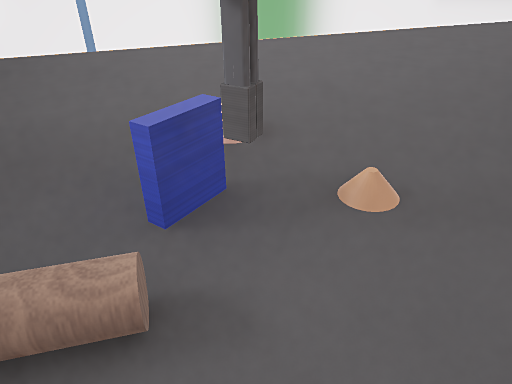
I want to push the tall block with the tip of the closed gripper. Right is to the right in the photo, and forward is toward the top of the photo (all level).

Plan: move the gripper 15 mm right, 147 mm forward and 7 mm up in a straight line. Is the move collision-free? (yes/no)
yes
